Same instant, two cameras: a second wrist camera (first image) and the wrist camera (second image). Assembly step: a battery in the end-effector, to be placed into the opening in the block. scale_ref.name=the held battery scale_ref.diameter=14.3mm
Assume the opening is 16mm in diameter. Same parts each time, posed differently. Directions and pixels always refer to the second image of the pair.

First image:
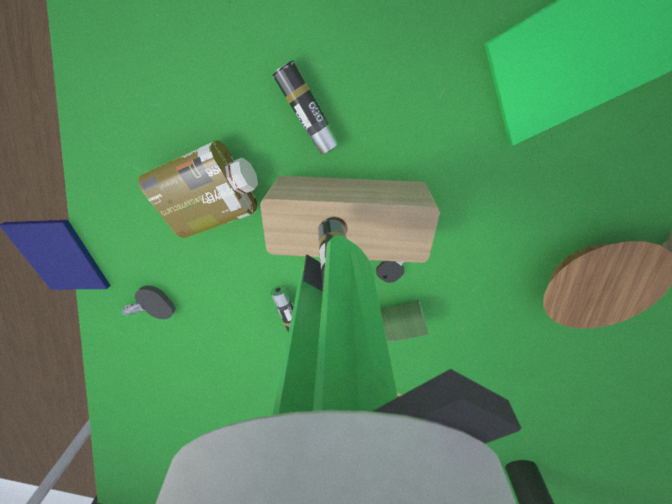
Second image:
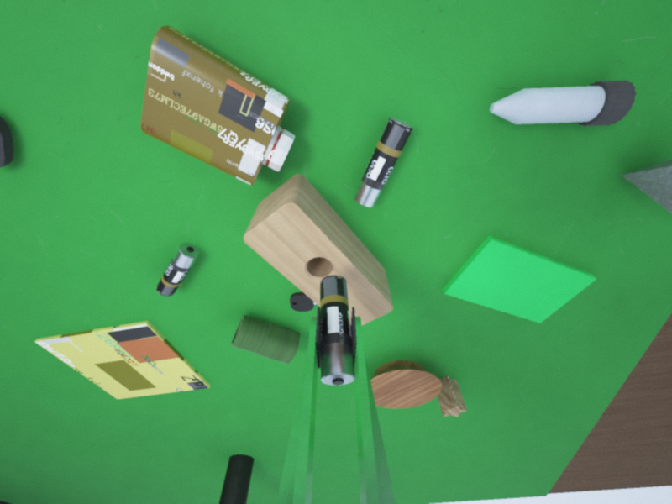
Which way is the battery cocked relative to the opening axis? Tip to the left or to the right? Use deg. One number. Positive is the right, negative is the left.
-3.2
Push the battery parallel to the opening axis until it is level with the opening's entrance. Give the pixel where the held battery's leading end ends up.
[333, 259]

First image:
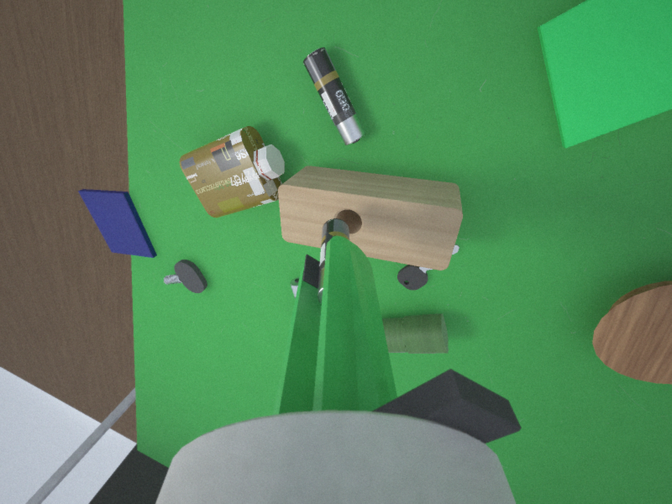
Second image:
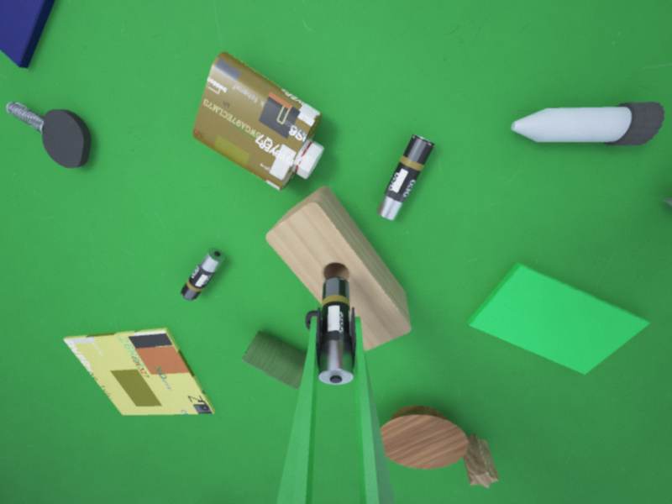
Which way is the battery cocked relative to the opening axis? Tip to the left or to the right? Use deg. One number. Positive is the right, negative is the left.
-10.0
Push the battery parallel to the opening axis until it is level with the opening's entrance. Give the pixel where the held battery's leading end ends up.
[339, 268]
